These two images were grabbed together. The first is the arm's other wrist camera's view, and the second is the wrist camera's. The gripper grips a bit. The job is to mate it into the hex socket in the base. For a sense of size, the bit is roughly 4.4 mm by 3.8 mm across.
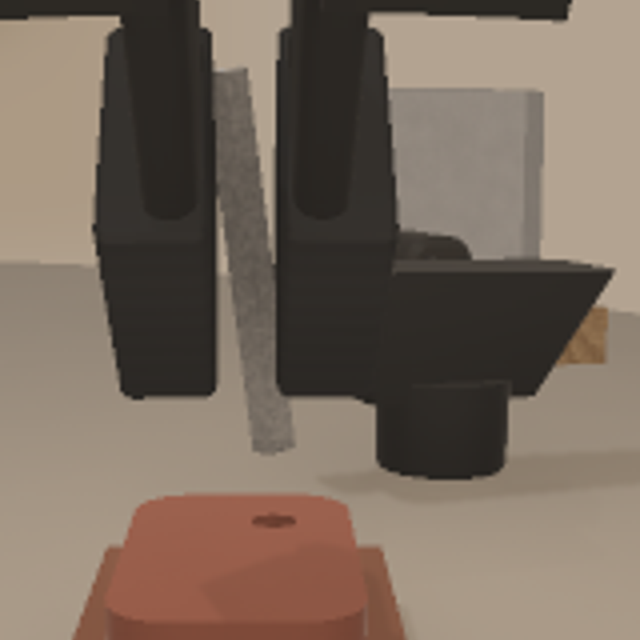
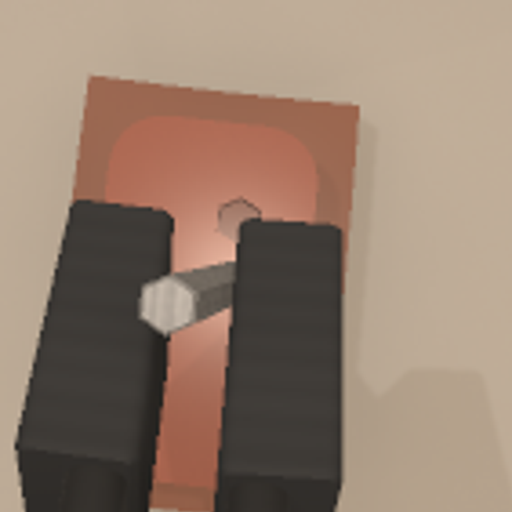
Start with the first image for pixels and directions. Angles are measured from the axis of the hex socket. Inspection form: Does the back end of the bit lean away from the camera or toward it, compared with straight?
The back end leans 3° toward the camera.
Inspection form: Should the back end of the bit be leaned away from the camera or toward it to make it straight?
The back end should be leaned 3° away from the camera.
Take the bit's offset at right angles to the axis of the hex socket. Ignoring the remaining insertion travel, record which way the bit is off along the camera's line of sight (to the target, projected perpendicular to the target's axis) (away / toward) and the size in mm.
Toward, 7 mm
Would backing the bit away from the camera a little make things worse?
No
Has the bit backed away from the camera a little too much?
No
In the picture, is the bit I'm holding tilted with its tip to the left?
No
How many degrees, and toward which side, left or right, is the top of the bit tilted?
7 degrees, left
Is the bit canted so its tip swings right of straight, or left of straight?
Right
